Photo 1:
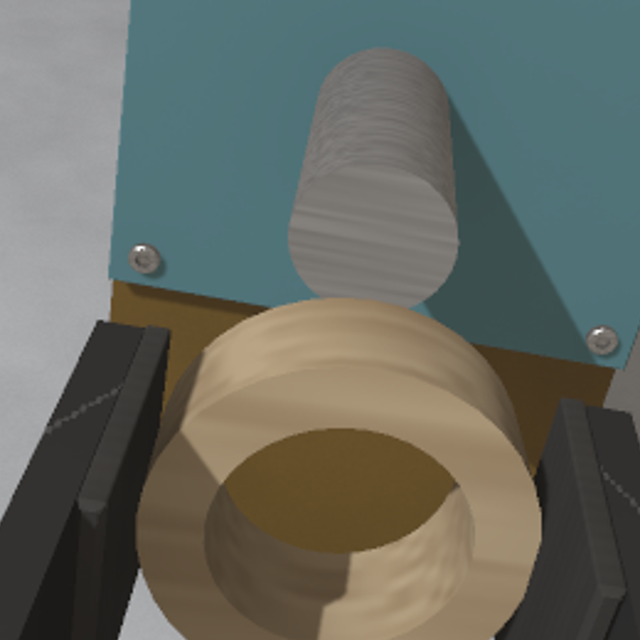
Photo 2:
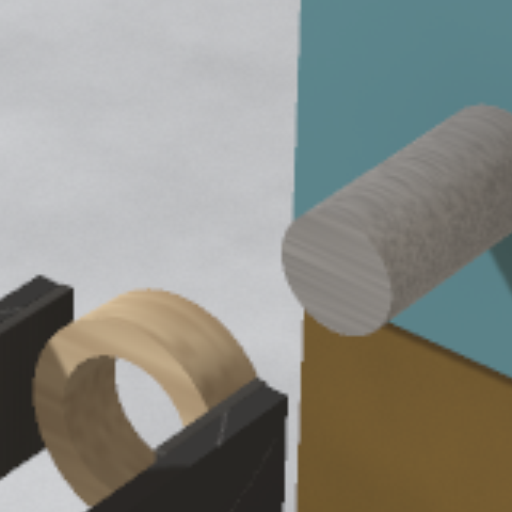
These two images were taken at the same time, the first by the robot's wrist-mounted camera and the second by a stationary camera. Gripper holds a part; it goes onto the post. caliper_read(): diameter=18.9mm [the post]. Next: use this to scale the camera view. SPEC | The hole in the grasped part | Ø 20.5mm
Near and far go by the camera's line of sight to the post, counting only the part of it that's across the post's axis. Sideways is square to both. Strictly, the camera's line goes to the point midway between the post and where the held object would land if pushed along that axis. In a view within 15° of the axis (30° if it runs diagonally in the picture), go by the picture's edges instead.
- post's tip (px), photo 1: (373, 242)
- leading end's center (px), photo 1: (339, 456)
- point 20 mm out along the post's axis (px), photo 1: (365, 344)
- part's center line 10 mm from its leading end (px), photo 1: (339, 534)
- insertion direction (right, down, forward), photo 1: [0.04, -0.46, 0.89]
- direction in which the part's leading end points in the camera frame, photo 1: [-0.03, -0.39, 0.92]
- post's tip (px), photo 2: (335, 274)
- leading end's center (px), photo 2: (176, 396)
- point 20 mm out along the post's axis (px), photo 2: (244, 337)
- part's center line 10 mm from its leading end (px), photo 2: (129, 426)
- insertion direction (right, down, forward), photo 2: [0.69, -0.42, 0.59]
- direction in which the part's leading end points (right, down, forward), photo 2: [0.66, -0.35, 0.66]
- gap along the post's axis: 32.7 mm
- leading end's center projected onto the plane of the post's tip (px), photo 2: (328, 290)
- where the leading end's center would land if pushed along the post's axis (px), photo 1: (358, 264)

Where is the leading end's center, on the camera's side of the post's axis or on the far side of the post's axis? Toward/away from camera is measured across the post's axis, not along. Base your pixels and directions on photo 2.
far side

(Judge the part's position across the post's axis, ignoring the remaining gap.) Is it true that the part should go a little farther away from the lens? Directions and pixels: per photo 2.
No

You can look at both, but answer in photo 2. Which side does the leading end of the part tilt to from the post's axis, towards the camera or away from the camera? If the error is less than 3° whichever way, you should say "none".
away

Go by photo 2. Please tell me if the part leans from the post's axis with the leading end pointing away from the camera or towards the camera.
away

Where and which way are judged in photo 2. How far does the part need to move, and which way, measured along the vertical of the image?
1.2 mm toward the top

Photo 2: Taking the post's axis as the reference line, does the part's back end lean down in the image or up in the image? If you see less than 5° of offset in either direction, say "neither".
neither
